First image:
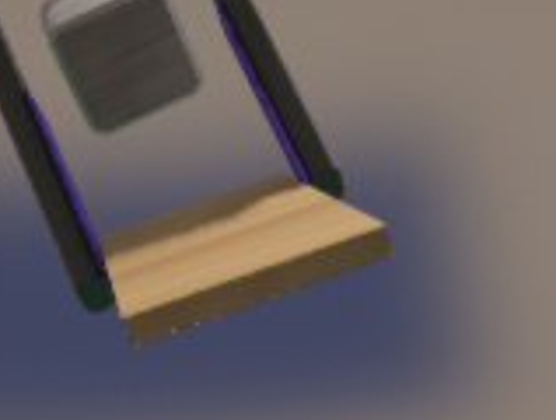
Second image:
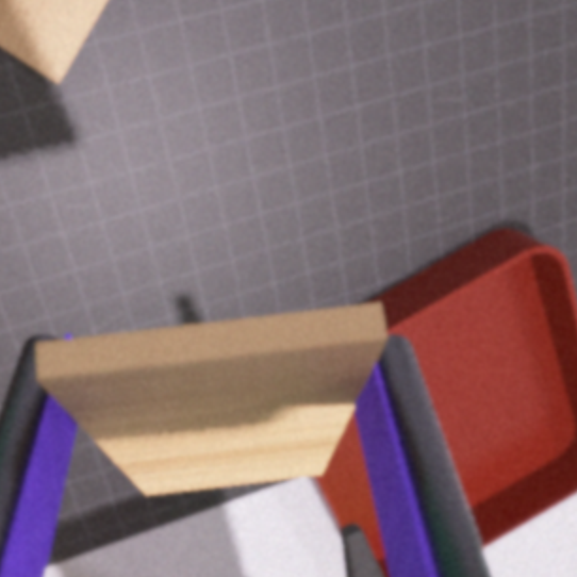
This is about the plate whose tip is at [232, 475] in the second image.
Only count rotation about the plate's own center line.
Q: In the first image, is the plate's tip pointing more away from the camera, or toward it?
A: toward

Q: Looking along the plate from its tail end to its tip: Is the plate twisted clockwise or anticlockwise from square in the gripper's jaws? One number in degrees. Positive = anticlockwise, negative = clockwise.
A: 6

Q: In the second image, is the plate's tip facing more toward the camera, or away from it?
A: away

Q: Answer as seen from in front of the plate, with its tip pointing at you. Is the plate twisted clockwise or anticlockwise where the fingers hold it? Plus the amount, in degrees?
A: 6 degrees clockwise

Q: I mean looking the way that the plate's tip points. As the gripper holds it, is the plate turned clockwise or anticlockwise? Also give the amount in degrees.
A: 6 degrees anticlockwise

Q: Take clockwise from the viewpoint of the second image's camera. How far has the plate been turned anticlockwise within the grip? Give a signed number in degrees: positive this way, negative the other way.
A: 6
